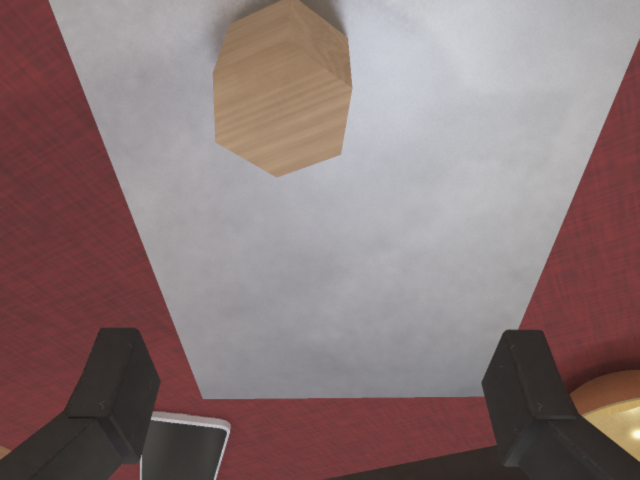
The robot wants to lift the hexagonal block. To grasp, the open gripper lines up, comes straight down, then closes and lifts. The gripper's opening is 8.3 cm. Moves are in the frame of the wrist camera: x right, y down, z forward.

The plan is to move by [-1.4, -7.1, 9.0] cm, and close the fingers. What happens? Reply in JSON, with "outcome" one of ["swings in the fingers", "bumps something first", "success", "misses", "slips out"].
{"outcome": "slips out"}

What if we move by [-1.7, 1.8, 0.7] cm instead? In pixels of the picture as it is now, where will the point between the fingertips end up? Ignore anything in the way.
[257, 421]

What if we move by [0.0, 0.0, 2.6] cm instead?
[320, 336]

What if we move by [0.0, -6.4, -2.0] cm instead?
[321, 65]

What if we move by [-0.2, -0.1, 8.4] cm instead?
[316, 307]

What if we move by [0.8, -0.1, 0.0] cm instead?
[352, 354]

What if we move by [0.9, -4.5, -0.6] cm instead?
[358, 171]

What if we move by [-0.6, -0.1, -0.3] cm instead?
[295, 355]

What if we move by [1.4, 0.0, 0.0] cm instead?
[379, 356]
